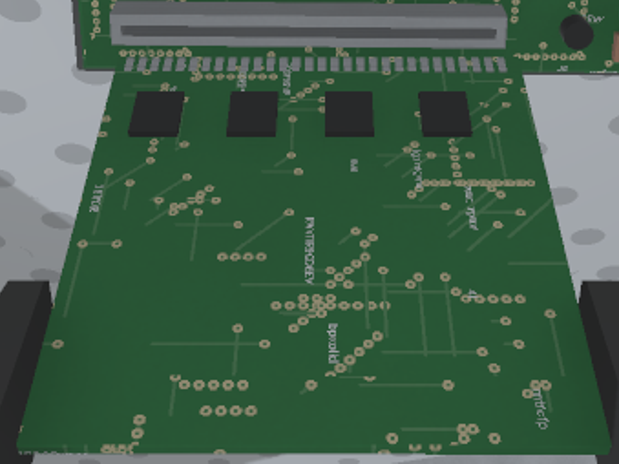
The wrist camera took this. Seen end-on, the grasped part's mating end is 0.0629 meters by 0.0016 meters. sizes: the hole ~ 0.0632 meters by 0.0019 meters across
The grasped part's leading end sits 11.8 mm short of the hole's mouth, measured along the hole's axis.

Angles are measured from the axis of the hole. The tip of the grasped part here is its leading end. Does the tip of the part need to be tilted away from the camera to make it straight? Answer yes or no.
yes
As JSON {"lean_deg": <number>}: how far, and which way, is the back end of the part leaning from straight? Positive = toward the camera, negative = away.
{"lean_deg": -15}
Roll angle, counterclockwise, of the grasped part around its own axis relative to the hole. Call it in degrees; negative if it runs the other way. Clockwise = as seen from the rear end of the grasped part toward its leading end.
1
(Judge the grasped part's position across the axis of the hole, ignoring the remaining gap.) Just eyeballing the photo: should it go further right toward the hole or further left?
It should go further left.
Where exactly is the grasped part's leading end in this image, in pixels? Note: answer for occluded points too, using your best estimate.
(318,59)
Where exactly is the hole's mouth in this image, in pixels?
(308,32)
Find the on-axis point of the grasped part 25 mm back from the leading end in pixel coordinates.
(317,171)
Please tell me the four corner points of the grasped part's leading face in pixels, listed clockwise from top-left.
(125,55), (511,55), (510,63), (126,63)
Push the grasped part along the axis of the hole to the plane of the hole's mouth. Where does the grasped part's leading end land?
(318,32)
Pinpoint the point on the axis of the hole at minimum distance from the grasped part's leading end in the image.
(307,59)
